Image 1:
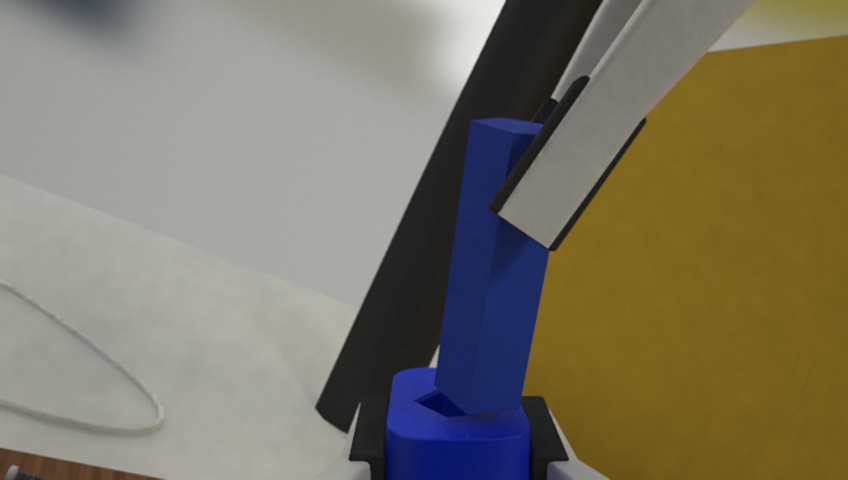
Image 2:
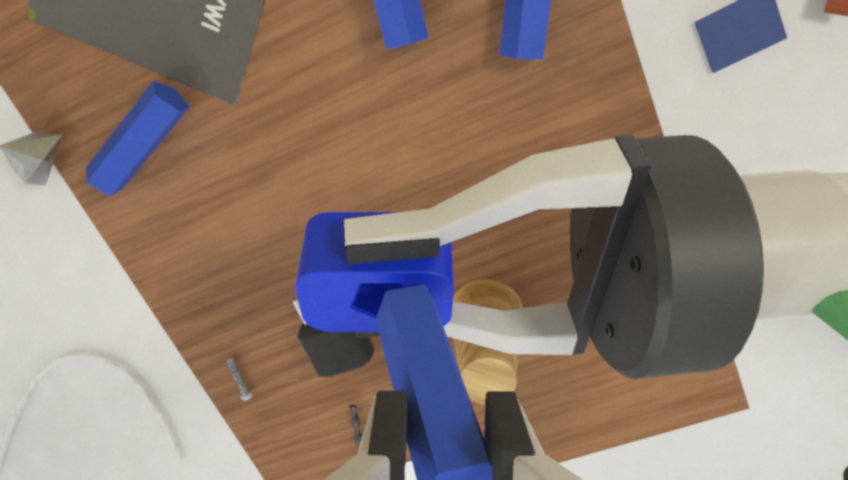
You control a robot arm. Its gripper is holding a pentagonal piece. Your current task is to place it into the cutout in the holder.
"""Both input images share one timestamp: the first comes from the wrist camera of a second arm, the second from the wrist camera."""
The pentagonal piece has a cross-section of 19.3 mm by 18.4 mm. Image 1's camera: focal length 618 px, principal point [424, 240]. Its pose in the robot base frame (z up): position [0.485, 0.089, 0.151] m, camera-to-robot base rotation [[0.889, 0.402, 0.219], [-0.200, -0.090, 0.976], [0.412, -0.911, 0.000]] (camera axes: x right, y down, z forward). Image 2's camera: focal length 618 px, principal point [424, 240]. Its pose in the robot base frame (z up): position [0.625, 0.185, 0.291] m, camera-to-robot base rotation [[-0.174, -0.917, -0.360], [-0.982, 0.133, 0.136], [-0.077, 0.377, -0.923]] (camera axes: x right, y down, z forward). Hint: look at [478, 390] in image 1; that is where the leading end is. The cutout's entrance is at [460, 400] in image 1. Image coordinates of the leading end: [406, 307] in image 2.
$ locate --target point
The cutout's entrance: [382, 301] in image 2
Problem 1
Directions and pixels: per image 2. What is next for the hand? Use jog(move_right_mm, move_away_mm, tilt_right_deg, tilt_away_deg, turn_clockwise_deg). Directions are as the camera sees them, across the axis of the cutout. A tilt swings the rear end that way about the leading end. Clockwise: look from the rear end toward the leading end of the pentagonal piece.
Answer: jog(-7.4, 4.1, -13, 7, 0)
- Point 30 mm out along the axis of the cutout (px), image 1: [460, 274]
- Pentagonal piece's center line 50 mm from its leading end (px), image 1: [515, 172]
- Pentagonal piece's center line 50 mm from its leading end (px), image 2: [451, 452]
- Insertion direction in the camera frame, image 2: [0.00, -0.73, 0.69]
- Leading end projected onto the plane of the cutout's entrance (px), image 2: [406, 294]
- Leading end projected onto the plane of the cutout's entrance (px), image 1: [478, 412]
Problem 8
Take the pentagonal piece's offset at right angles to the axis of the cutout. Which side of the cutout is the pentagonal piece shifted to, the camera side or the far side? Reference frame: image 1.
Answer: The camera side, 7 mm.
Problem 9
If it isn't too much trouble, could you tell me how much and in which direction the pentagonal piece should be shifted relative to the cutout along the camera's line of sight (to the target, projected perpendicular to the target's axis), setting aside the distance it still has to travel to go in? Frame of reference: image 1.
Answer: 7 mm away from the camera
